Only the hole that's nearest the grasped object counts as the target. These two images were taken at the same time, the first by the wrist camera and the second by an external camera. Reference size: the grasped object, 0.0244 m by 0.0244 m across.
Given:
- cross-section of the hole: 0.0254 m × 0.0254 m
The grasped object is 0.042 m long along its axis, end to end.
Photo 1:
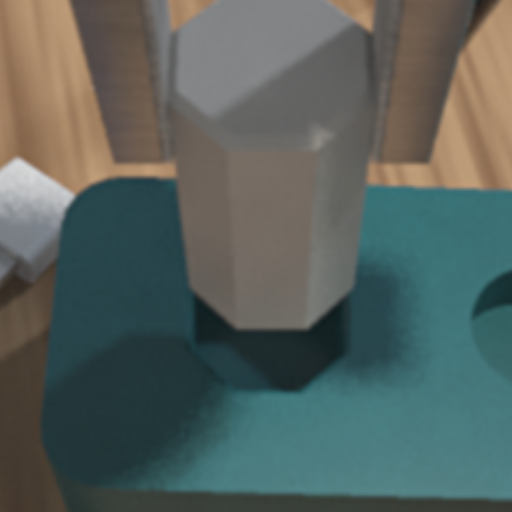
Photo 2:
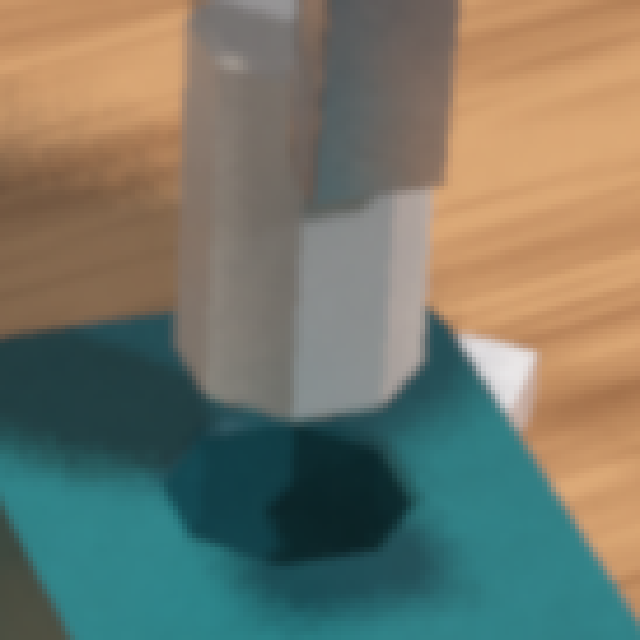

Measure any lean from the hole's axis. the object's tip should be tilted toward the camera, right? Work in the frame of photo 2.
no
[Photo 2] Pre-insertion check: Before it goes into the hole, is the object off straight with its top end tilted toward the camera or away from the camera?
Its top end is tilted 2° away from the camera.
